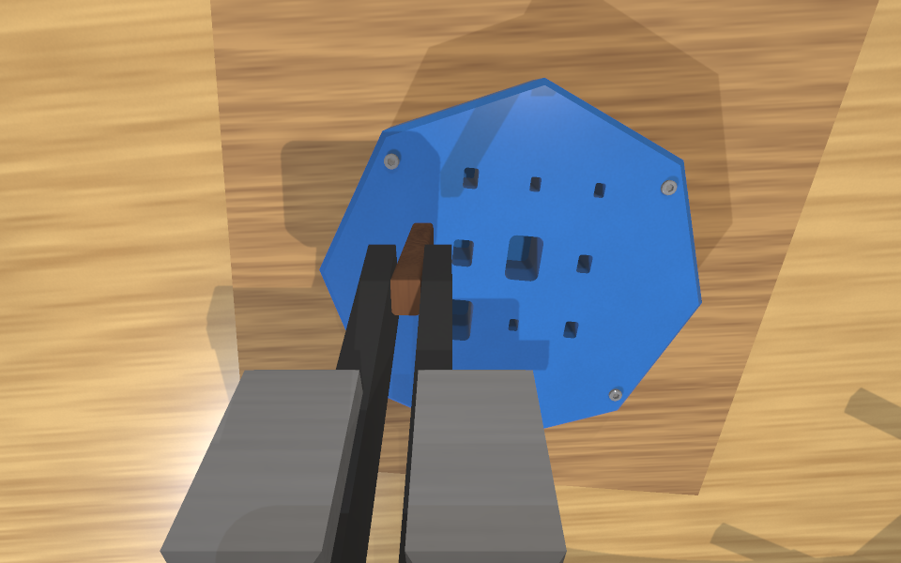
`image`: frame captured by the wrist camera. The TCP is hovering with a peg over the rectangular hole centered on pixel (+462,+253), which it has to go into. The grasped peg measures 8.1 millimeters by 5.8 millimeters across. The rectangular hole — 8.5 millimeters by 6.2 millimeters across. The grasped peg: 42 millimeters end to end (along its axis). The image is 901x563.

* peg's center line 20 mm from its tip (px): [416, 259]
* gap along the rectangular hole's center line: 11 mm
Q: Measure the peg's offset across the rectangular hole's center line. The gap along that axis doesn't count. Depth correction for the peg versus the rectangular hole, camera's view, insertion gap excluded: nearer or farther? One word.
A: farther
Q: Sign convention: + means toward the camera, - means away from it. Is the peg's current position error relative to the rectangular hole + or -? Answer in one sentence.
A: The error is +.
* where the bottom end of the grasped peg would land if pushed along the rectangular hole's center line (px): [425, 226]
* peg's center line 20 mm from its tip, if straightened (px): [418, 260]
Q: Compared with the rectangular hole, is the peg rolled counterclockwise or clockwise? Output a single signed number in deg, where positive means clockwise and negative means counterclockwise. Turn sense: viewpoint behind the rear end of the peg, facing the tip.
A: -5
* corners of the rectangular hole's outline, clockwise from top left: [454, 239], [474, 240], [471, 267], [451, 265]
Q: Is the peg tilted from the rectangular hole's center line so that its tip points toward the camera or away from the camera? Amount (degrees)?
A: 0°
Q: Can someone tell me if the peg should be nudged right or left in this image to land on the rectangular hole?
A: It should be nudged right.
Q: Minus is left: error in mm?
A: -12 mm
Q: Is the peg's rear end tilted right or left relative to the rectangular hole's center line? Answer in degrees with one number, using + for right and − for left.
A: -1
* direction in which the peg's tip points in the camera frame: [0.02, -0.36, 0.93]
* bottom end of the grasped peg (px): [423, 237]
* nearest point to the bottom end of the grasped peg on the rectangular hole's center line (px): [463, 265]
